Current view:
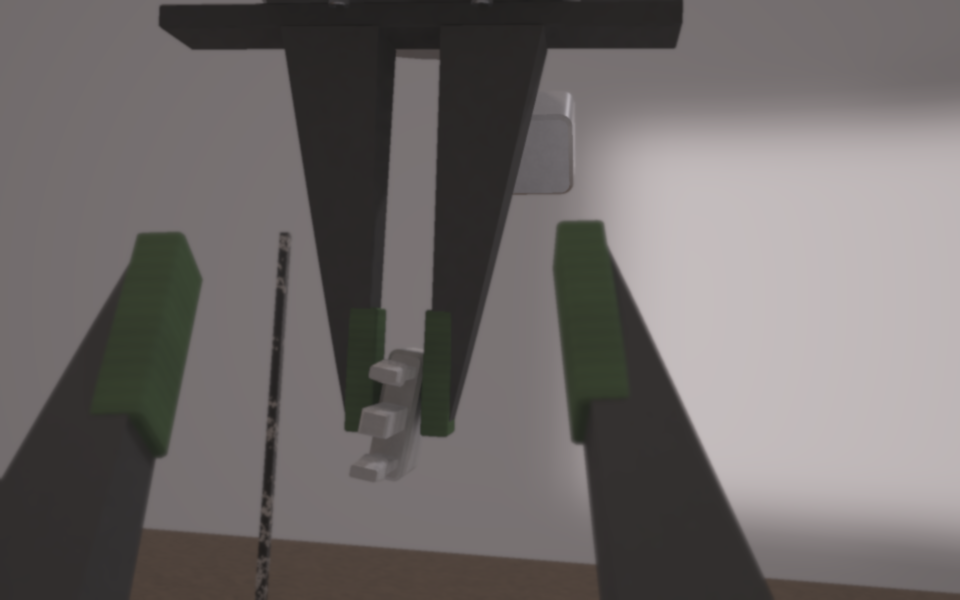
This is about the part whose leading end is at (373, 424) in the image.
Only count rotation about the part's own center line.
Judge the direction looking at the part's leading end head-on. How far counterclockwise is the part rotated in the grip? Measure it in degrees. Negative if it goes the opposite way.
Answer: -9
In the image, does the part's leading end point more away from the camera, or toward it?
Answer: Toward
